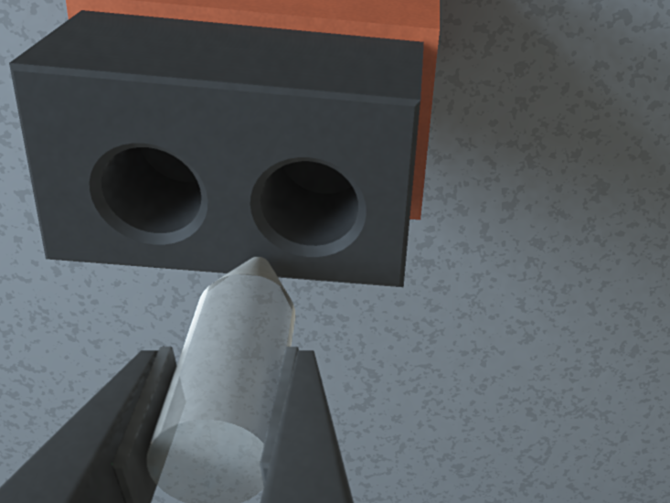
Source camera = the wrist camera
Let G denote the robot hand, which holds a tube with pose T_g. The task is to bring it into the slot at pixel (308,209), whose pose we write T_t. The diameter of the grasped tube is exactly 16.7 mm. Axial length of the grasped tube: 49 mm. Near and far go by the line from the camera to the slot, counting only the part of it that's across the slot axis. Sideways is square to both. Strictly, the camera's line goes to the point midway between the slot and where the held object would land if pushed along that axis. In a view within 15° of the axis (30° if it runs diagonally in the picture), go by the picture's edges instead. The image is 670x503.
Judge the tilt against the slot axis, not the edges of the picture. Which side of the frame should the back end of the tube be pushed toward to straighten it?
Left
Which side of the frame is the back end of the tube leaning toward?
Right
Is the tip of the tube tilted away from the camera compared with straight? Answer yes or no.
yes
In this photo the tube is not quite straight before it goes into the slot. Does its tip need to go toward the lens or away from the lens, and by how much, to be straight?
Toward the lens, 2°
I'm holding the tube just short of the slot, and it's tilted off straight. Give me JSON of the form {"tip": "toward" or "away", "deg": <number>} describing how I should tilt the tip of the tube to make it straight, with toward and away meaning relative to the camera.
{"tip": "toward", "deg": 2}
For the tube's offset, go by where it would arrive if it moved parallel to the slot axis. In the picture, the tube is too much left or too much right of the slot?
Too much left
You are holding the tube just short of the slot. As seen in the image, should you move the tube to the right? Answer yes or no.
Yes
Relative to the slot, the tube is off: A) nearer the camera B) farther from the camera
B
